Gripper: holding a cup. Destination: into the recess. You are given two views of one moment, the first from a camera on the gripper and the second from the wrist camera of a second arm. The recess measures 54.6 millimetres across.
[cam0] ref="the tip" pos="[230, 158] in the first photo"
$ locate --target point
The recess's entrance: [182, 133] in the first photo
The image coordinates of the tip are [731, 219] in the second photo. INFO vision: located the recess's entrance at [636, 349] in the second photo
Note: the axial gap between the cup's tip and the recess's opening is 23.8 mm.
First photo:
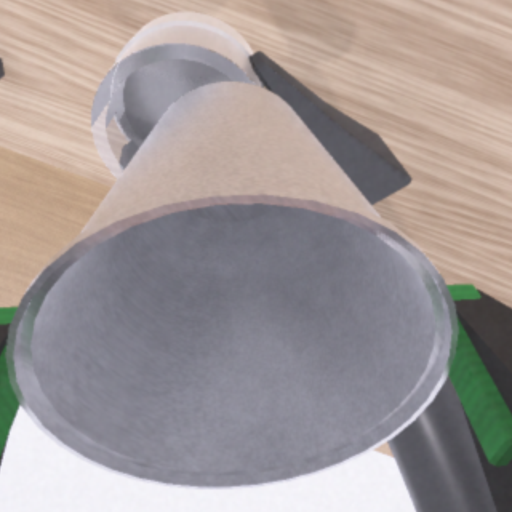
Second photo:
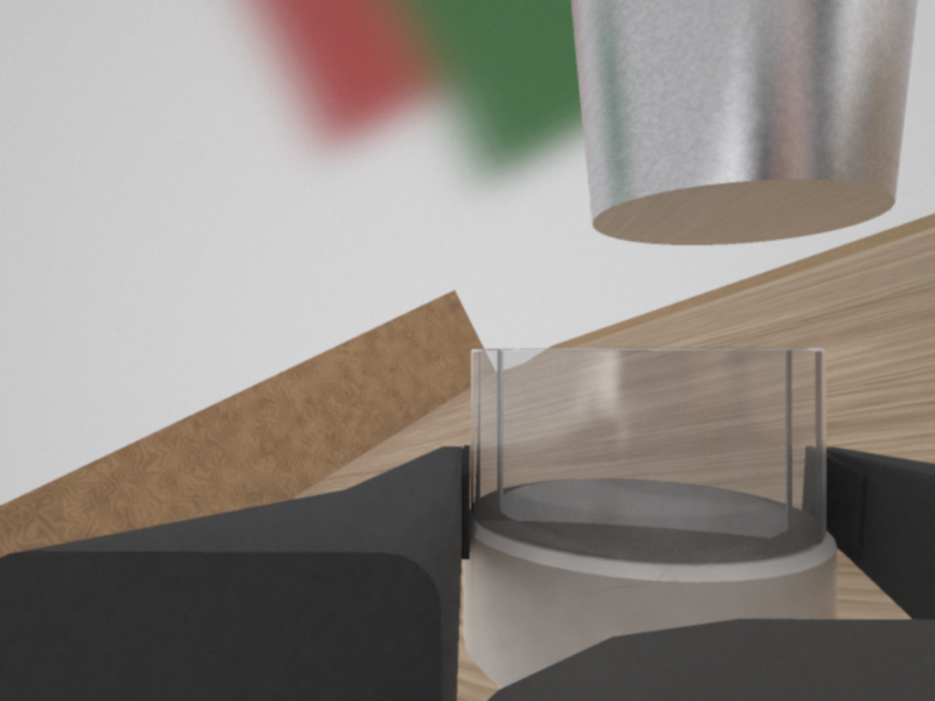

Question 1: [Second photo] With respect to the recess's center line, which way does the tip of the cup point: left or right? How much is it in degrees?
Left, 0.3°

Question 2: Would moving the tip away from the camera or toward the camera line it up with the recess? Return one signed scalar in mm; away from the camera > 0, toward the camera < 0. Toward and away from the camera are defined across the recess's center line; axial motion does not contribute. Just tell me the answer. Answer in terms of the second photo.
3.4

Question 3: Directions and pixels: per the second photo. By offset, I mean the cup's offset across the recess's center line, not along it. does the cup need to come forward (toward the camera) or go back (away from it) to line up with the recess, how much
back, 3.4 mm

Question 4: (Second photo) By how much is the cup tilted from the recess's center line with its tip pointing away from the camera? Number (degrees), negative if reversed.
-1.2
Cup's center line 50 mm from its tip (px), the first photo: [235, 265]
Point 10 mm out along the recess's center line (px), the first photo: [180, 145]
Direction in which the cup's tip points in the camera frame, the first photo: [-0.07, -0.49, 0.87]
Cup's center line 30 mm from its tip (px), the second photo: [731, 57]
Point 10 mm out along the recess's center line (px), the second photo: [636, 298]
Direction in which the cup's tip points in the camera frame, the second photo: [-0.01, 1.00, -0.03]
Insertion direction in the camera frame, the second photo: [0.00, 1.00, -0.01]
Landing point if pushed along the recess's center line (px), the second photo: [731, 349]
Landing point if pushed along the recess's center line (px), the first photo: [229, 128]

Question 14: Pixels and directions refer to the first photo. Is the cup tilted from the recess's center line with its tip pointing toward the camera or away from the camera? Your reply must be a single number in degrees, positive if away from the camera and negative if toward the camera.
1.2
